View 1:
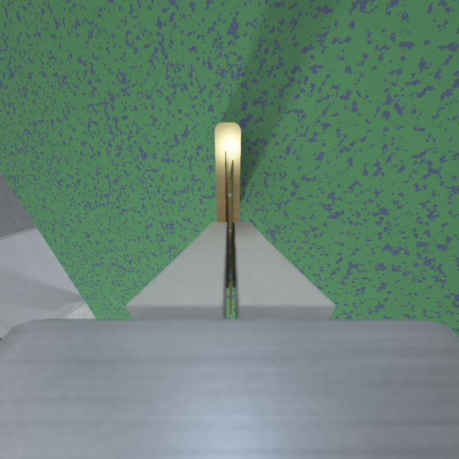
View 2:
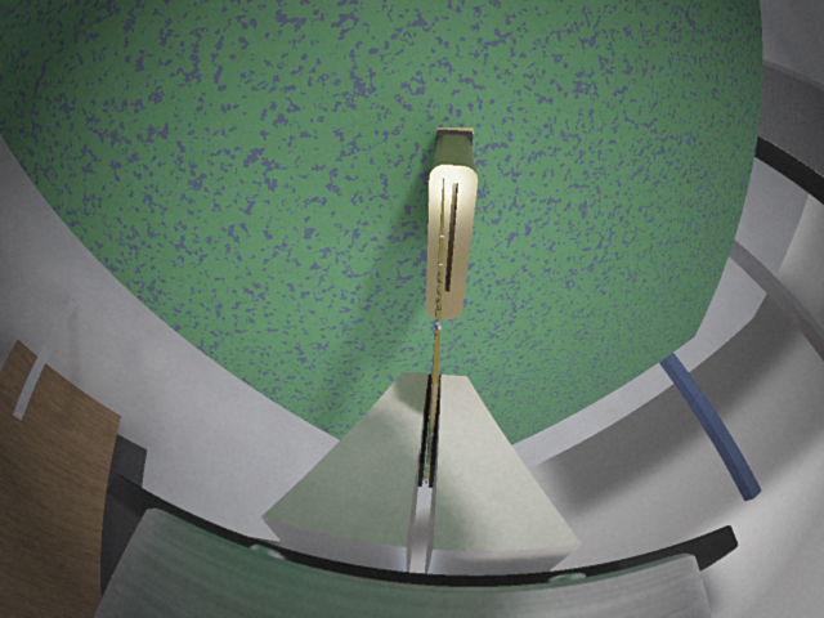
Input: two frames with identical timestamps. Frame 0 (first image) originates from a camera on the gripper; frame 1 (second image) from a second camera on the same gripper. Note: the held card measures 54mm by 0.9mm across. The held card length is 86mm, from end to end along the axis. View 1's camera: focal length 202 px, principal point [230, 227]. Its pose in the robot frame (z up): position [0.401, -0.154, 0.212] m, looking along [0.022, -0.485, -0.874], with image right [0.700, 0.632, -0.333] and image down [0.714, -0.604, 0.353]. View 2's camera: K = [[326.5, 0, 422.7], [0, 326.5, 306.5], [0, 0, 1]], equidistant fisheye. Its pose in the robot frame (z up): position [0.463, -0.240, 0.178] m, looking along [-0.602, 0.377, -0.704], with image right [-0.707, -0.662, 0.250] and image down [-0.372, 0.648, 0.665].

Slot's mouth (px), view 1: [227, 189]
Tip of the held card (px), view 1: [232, 197]
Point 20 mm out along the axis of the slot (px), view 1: [226, 195]
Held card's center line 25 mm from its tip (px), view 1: [232, 207]
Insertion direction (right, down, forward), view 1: [0.00, -0.37, 0.93]
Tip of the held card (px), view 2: [440, 240]
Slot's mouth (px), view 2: [451, 242]
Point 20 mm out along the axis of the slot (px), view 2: [450, 270]
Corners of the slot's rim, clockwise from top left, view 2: [452, 182], [458, 182], [449, 292], [444, 291]
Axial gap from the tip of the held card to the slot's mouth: 7.0 mm
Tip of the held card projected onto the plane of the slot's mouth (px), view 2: [441, 231]
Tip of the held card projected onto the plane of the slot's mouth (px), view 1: [232, 195]
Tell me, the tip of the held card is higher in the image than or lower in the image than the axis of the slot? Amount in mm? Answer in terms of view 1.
Lower, 5.1 mm
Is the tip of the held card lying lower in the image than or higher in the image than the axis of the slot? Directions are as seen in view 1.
Lower
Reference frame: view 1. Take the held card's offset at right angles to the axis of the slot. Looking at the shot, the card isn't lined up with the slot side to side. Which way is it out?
Right
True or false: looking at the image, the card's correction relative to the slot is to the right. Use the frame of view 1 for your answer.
False
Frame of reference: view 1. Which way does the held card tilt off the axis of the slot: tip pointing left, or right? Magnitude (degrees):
Right, 1°
